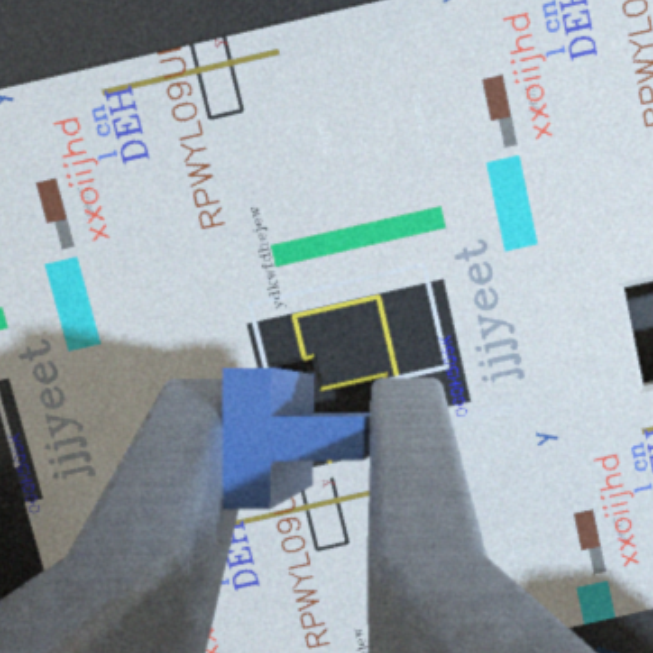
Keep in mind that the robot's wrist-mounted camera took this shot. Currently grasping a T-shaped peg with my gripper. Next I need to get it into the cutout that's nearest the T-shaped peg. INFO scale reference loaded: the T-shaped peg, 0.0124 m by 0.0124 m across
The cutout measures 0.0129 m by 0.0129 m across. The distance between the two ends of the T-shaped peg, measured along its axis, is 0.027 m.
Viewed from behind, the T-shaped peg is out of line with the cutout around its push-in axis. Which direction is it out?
Clockwise
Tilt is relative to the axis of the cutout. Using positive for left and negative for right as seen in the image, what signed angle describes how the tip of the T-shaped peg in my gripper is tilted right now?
-4°
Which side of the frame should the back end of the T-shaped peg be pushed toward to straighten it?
Right
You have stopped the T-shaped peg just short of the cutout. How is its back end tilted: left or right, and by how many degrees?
Left, 4°
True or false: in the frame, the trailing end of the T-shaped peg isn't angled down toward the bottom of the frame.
True
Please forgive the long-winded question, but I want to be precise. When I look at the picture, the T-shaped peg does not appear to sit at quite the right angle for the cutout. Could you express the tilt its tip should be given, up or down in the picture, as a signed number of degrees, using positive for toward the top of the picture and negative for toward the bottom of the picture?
+11°
